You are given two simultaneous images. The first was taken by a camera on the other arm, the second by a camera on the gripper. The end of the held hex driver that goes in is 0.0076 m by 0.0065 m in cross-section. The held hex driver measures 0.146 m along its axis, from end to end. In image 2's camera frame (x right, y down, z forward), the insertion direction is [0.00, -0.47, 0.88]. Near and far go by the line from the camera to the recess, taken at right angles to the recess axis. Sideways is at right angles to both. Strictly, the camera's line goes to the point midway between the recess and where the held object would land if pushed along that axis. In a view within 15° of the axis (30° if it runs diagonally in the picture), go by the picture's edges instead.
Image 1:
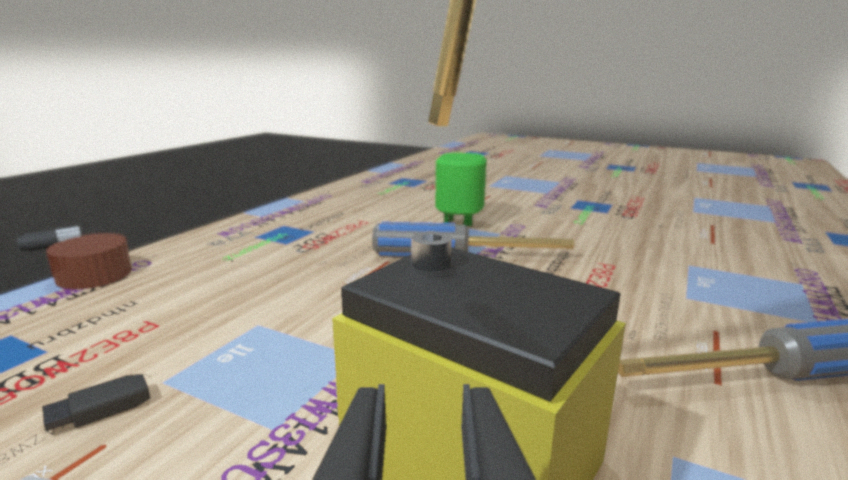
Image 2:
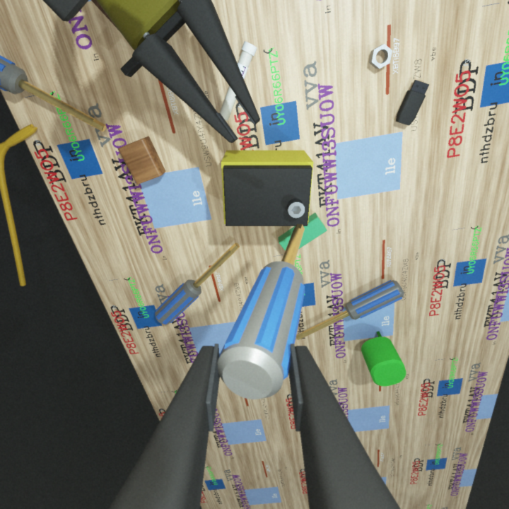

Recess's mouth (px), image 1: (431, 237)
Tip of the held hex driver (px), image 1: (438, 123)
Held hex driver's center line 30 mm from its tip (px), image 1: (457, 25)
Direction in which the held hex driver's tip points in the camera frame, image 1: [-0.18, 0.85, 0.50]
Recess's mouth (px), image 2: (296, 210)
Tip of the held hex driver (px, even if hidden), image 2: (299, 228)
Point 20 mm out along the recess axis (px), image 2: (299, 218)
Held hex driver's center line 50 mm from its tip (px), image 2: (289, 257)
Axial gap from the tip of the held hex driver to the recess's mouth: 40.3 mm
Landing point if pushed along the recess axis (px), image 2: (293, 209)
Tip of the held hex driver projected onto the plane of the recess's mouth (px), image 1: (436, 239)

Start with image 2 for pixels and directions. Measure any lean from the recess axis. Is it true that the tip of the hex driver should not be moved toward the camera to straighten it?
No

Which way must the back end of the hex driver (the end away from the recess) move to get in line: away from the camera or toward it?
Away from the camera

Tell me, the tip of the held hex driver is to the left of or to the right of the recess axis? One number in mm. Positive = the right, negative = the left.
-2.2

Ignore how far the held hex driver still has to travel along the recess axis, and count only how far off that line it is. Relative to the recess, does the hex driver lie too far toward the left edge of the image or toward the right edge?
It lies too far toward the left edge.

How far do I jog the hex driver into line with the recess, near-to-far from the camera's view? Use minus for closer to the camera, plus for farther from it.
+1.4 mm

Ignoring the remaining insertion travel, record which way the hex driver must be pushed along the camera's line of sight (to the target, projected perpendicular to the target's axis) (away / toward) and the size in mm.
Away, 1.4 mm

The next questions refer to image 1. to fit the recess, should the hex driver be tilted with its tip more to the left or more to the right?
right

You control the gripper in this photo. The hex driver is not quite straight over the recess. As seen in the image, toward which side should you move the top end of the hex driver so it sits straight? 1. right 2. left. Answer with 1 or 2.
2
